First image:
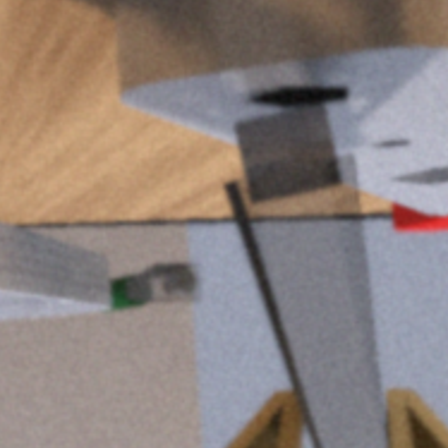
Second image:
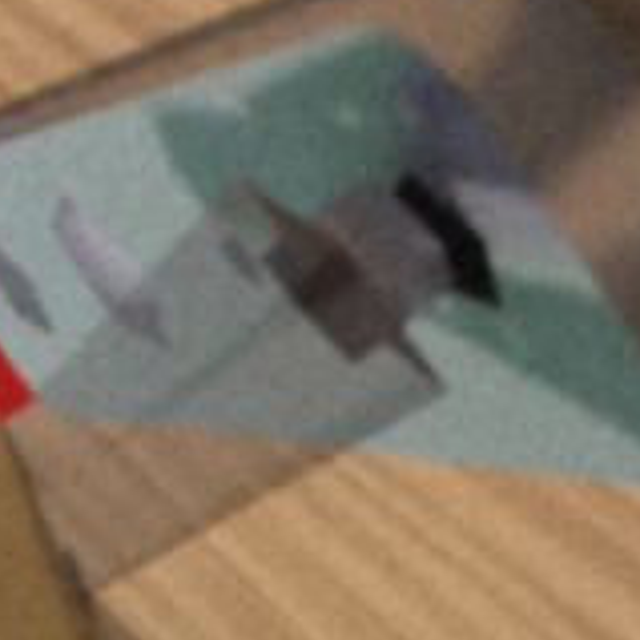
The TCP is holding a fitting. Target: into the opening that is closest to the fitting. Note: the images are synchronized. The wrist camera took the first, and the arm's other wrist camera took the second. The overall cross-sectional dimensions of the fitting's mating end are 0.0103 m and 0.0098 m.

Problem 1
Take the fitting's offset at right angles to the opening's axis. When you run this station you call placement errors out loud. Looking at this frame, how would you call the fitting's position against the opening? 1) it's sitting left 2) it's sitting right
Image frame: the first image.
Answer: 1
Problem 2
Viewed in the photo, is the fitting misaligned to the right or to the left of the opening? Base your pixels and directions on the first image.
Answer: Left
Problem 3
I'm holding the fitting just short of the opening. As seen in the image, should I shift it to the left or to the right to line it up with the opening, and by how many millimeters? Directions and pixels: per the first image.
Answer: To the right, 2.5 mm
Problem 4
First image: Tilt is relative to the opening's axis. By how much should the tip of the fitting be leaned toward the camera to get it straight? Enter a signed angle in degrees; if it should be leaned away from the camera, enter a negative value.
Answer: -9°
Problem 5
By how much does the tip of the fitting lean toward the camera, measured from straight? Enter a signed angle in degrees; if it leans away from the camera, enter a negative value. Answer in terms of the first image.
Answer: 9°
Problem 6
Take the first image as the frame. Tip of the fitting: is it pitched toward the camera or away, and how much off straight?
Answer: Toward, 9°
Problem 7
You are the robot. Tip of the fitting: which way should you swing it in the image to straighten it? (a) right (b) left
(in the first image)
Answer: a
